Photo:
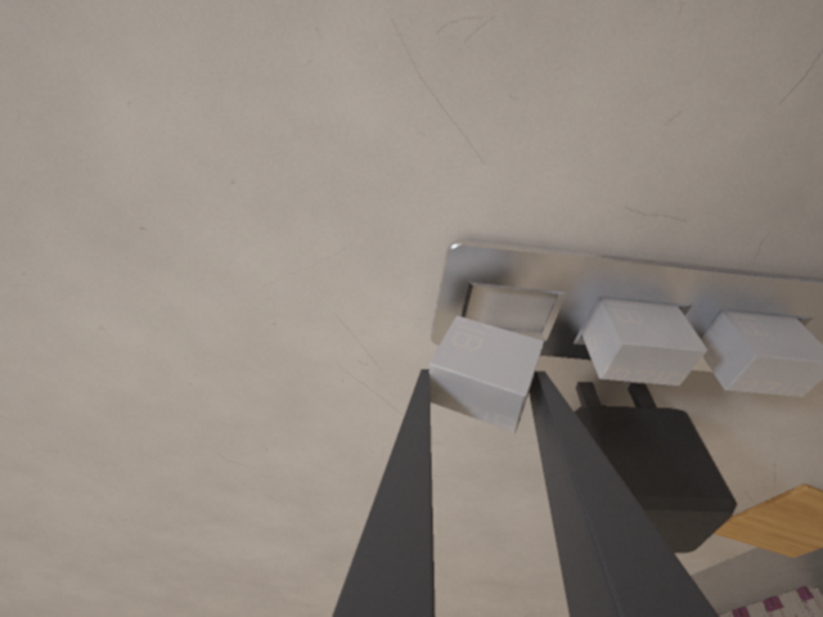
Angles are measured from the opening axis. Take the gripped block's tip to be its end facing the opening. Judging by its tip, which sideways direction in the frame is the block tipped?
Right
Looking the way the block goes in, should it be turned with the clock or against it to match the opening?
With it
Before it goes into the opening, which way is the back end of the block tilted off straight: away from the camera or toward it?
The back end is tilted 8° toward the camera.
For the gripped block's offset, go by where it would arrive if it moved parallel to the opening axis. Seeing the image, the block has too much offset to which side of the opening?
The left
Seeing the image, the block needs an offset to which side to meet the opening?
The right
